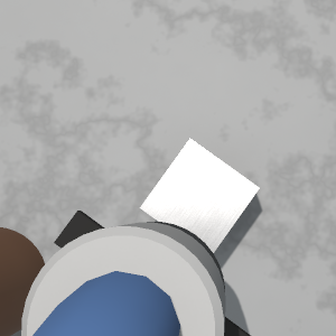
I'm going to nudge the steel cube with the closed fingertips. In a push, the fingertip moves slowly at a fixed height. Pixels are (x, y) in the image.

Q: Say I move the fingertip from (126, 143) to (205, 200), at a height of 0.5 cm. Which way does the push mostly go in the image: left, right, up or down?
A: right

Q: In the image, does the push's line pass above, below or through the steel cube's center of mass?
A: Through it

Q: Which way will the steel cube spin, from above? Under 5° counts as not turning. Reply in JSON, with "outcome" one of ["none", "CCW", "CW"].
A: {"outcome": "none"}
